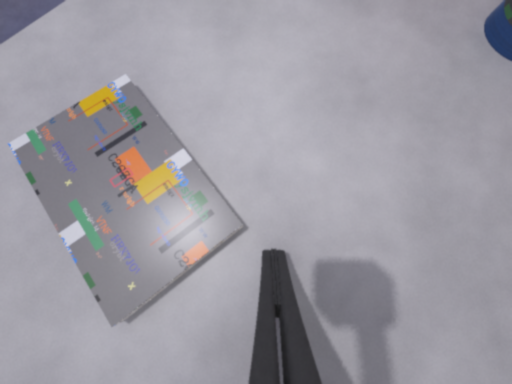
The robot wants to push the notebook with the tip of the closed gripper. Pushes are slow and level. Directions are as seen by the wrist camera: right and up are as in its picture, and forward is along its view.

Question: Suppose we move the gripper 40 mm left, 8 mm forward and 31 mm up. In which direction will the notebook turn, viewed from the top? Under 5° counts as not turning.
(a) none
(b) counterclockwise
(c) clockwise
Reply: b

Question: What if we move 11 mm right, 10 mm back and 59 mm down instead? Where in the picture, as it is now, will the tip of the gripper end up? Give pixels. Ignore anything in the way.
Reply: (296, 376)
